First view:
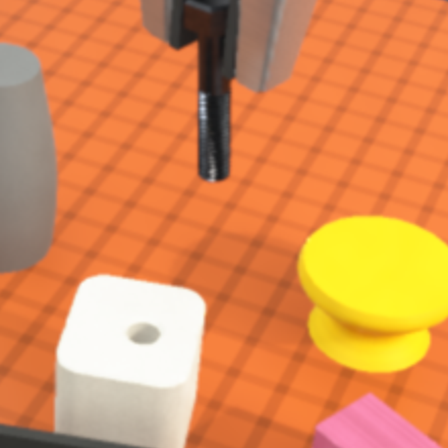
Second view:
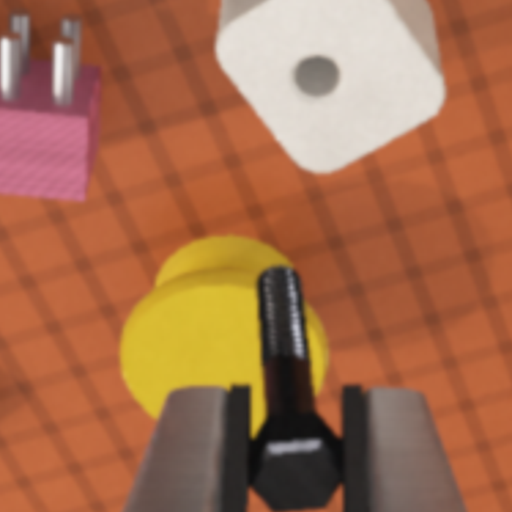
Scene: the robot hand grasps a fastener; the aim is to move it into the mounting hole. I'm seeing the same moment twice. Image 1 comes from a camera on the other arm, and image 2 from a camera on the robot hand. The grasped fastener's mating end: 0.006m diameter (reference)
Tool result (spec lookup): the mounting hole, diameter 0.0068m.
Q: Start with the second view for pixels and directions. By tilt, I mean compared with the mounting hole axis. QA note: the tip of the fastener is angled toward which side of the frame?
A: Left
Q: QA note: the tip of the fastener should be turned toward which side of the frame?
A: Right
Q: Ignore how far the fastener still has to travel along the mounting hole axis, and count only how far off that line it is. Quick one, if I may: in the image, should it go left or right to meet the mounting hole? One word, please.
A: right
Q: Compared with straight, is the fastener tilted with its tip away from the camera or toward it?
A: It's tilted with its tip away from the camera.
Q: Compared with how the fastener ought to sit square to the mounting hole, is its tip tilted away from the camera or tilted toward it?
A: Away from the camera
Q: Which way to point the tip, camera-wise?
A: Toward the camera.
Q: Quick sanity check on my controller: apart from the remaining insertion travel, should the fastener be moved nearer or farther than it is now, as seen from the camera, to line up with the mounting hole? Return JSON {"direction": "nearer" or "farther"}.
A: {"direction": "nearer"}
